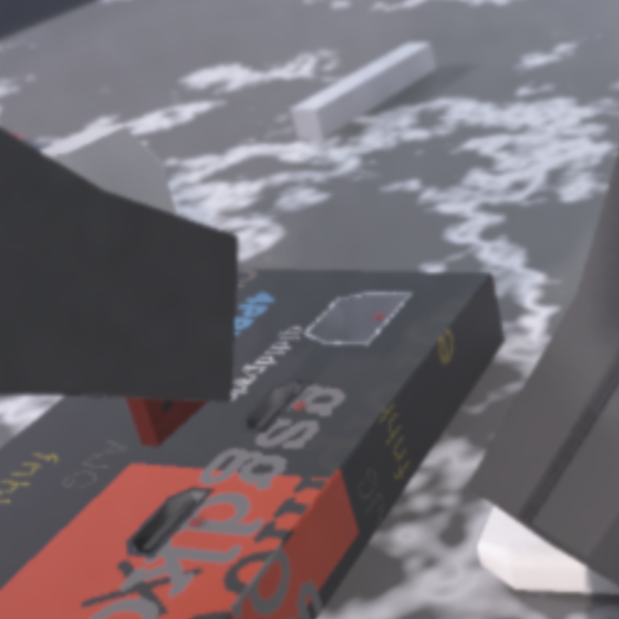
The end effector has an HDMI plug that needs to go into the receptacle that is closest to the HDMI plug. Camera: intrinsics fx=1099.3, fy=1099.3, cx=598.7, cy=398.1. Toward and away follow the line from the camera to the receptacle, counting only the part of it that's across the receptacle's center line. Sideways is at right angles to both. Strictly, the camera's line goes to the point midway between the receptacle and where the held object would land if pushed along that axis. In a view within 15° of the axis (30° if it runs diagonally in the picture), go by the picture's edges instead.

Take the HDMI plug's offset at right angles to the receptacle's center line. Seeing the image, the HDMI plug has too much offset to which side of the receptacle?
The right
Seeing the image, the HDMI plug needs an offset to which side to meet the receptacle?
The left
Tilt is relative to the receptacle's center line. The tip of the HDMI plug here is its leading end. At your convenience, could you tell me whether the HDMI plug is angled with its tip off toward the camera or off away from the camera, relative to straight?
Toward
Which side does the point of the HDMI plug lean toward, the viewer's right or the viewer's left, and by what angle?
The viewer's left, 2°
